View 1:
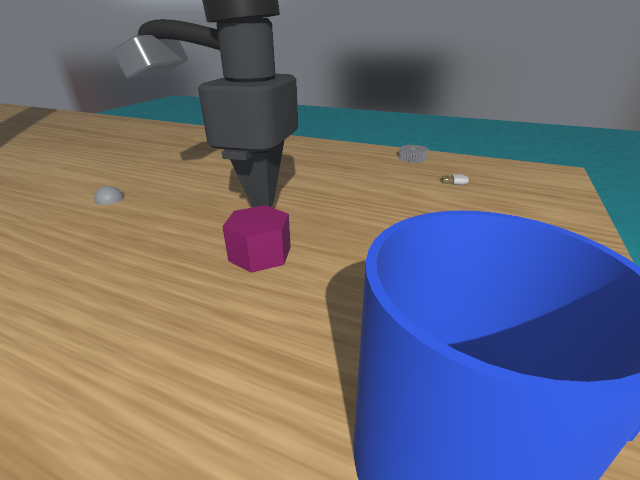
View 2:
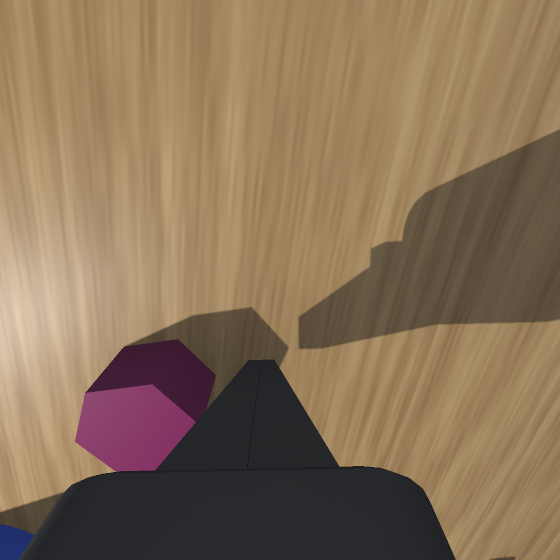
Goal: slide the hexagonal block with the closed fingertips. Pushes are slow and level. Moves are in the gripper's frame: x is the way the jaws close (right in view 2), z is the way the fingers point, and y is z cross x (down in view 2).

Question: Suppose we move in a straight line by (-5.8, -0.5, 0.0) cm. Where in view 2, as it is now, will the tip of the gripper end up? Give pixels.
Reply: (128, 368)

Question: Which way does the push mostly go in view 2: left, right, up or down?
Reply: left

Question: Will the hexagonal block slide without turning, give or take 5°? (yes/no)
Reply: no

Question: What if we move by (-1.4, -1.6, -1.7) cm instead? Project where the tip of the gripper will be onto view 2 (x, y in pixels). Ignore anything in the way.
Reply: (221, 368)

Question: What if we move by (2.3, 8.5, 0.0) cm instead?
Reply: (312, 505)

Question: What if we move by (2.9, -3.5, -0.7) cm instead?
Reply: (334, 307)

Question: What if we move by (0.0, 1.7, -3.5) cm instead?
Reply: (259, 478)

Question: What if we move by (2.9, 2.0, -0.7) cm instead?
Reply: (329, 421)

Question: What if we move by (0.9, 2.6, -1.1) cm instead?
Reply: (284, 440)
